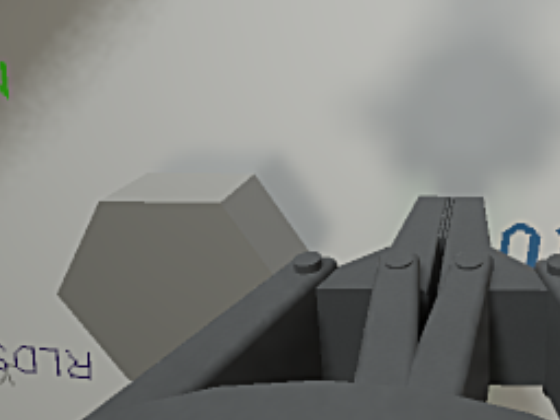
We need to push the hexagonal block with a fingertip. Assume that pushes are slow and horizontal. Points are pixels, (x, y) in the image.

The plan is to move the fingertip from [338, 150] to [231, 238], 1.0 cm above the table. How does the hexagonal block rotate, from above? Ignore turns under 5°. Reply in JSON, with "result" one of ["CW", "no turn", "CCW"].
{"result": "no turn"}
